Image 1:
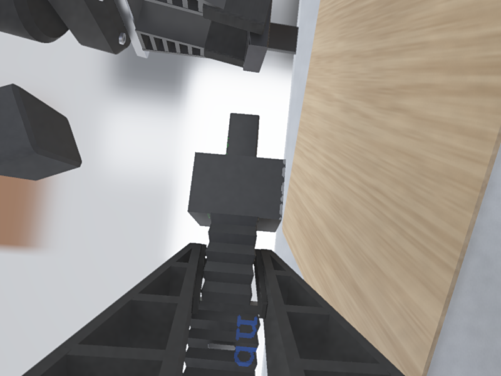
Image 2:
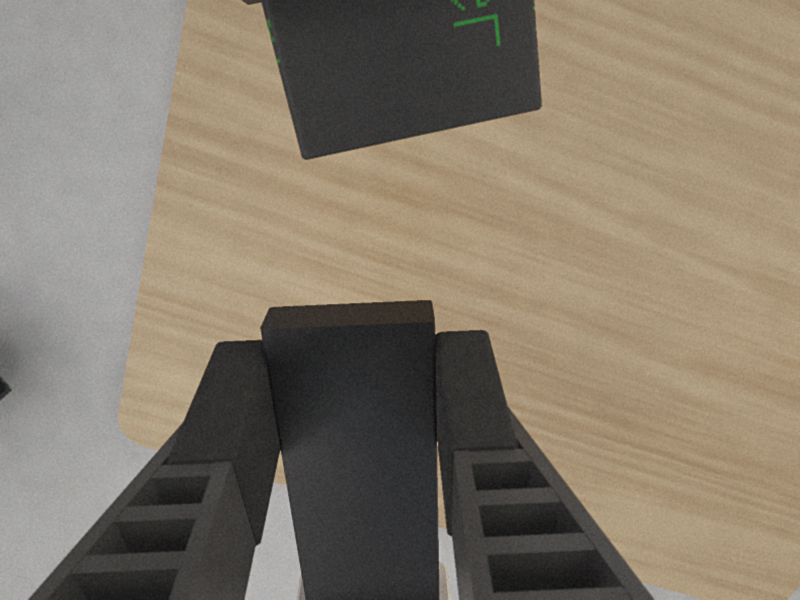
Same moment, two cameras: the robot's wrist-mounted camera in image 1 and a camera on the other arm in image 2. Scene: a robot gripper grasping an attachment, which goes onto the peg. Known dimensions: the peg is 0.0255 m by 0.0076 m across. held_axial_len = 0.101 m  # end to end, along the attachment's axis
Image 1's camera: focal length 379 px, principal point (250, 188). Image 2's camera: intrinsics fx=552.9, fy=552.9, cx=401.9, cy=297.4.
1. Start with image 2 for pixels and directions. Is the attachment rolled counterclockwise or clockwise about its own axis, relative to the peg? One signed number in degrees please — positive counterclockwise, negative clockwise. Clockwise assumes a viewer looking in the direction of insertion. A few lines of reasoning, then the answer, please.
Across its leading end, its midline runs from (303, 153) to (527, 105)
Matched to the peg, that would run from (304, 150) to (531, 106)
So it's rolled about 7° counterclockwise
Answer: 7
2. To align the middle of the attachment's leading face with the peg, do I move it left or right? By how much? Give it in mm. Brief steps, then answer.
Leading end at (416, 128), peg at (349, 313)
Gap along the axis ≈ 26.5 mm
Pushed straight on, it lands at (421, 310)
Its miss has a component of 72.6 px right
Scale that way ≈ 6.63 px/mm
Offset = 72.6 / 6.63 = 11.0 mm
Answer: Left, 11.0 mm
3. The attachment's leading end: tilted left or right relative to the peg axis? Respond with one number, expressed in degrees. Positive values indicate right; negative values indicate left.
8
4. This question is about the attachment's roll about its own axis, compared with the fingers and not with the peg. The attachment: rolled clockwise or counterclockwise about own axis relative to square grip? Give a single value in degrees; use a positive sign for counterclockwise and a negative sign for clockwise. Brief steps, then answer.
Across its leading end, its midline runs from (303, 153) to (527, 105)
Square in the fingers, that would run from (304, 151) to (530, 106)
So it's rolled about 6° counterclockwise
Answer: 6
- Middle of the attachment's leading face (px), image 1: (245, 128)
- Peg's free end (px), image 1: (254, 59)
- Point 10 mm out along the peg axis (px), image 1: (252, 82)
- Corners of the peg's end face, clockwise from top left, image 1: (248, 44), (268, 47), (259, 73), (242, 70)
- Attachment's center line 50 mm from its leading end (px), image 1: (234, 241)
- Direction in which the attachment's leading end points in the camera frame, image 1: [0.09, -0.97, 0.24]
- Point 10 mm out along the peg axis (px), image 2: (343, 251)
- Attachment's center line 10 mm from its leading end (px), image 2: (402, 46)
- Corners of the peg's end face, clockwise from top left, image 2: (269, 306), (431, 299), (435, 321), (259, 329)
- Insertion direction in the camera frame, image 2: [0.04, 0.91, 0.42]
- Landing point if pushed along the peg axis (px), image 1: (251, 70)
